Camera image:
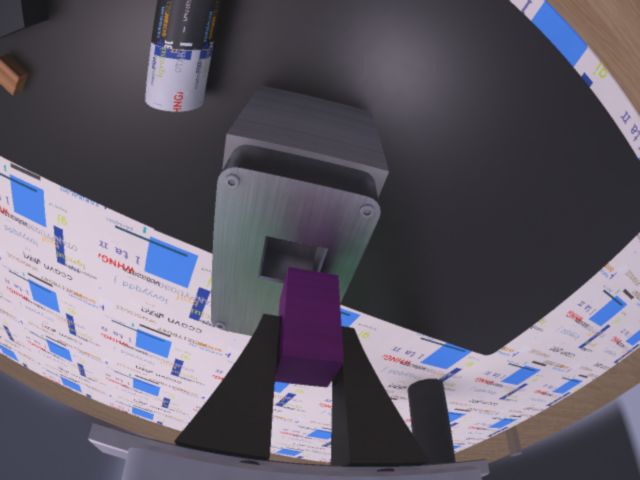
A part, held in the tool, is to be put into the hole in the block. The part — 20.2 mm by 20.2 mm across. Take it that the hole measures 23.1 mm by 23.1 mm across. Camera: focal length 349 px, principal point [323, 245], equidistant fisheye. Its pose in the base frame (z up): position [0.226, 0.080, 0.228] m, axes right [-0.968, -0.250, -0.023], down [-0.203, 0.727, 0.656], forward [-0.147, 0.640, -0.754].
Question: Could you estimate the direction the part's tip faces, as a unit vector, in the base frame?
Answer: [0.04, 0.00, -1.00]

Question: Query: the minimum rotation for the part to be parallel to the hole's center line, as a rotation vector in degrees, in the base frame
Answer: [0, 2, 0]

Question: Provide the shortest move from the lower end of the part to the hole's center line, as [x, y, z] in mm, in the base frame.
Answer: [8.6, -4.5, 0.0]

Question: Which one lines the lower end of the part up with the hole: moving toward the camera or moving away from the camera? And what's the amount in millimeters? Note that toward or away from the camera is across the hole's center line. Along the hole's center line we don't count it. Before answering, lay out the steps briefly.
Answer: Tip at [307, 287], hole at [291, 264]
Gap along the axis ≈ 6.8 mm
Pushed straight in, it lands at [308, 275]
Its miss has a component of 9.4 px away from the camera
Scale that way ≈ 1.67 px/mm
Offset = 9.4 / 1.67 = 5.6 mm
=> Toward, 5.6 mm

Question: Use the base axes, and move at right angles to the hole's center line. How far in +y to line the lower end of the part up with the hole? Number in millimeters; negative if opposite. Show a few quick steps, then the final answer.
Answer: Move right ≈ -7.9 mm, along [-0.99, -0.13, 0.00]
Move away from the camera ≈ -5.6 mm, along [-0.13, 0.99, 0.00]
y: -7.9 × -0.13 + -5.6 × 0.99 = -4.5 mm
=> -4.5

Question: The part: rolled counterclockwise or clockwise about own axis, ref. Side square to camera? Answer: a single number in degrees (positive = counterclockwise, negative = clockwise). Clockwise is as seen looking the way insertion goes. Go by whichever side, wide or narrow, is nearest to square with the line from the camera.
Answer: -12

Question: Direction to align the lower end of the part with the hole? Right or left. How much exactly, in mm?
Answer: Left, 7.9 mm

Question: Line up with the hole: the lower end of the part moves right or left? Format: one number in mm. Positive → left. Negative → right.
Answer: +7.9

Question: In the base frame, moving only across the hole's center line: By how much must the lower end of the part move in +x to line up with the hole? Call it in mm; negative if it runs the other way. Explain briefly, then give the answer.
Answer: Move right ≈ -7.9 mm, along [-0.99, -0.13, 0.00]
Move away from the camera ≈ -5.6 mm, along [-0.13, 0.99, 0.00]
x: -7.9 × -0.99 + -5.6 × -0.13 = 8.5 mm
=> +8.5

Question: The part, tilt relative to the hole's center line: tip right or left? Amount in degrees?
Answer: Left, 2 degrees

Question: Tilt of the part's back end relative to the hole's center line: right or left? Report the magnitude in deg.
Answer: Right, 2 degrees
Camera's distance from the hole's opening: 14.5 cm
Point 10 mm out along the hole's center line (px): [288, 282]
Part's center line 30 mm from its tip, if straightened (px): [303, 349]
